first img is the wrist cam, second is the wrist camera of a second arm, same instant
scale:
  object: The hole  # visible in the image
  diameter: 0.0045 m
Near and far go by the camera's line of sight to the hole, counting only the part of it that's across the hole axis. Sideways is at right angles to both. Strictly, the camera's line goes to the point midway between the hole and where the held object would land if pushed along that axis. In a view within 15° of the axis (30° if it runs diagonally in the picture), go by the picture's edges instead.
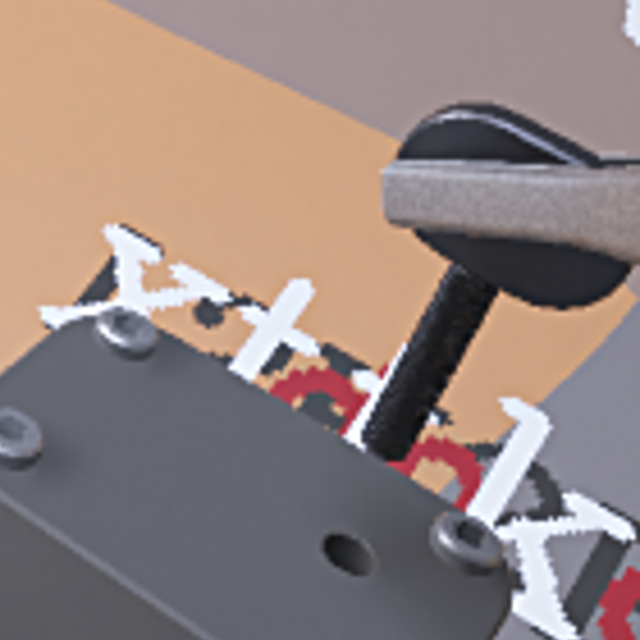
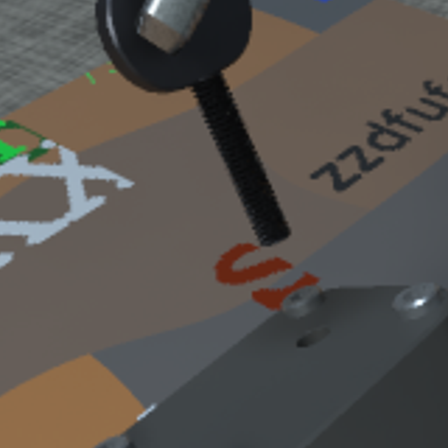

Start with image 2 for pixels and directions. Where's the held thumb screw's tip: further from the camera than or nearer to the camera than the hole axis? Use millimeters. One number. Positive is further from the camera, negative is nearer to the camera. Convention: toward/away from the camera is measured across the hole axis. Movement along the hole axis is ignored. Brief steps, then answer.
Image 2: leading end at [275, 239], hole at [313, 336]
Image 1: leading end at [383, 445], hole at [349, 554]
Let g be the gap along the axis, d the offset away from image 2's camera, and s the offset to the right in image 2
s ≈ 1.2 mm
In image 2 it looks 11.7 mm out along the axis: 0.93 g + 0.36 d = 11.7
In image 1 it looks -1.4 mm across the axis (right is positive): 0.63 d + 0.77 s = -1.4
Solving: g = 14.0 mm, d = -3.7 mm
=> -3.7
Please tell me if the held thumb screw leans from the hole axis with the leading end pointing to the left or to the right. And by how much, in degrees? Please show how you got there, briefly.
Leading end at [275, 239]
20 mm back along its center line: [197, 60]
If it were straight, that would be at [190, 63]
The difference has a component of 8.3 px to the right
At about 9.74 px/mm, that's 8.3 / 9.74 = 0.9 mm
Its tail end leans asin(0.9 / 20) = 3° that way, so its leading end points to the left
=> Left, 3°
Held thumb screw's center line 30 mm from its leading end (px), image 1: [548, 143]
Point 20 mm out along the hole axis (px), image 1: [442, 373]
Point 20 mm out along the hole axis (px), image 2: [239, 187]
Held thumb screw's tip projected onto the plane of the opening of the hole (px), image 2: [326, 342]
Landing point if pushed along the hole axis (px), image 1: [320, 568]
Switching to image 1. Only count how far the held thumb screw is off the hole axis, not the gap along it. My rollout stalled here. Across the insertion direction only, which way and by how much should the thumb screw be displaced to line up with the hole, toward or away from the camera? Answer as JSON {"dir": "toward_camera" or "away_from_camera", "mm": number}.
{"dir": "away_from_camera", "mm": 3.6}
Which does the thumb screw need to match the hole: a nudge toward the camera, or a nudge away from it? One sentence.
It needs a nudge away from the camera.
